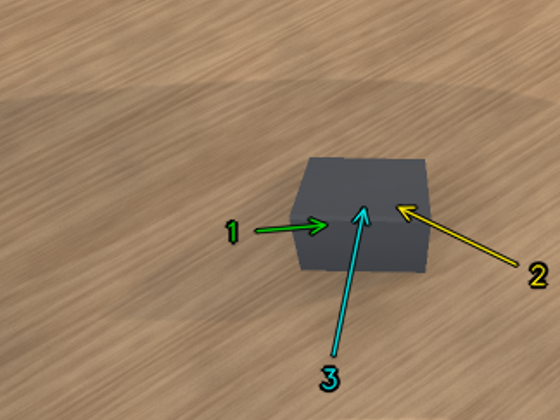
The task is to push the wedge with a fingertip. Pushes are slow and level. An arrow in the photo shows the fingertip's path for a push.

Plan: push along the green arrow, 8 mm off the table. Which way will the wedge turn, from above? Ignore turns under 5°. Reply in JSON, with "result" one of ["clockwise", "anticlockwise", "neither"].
{"result": "neither"}
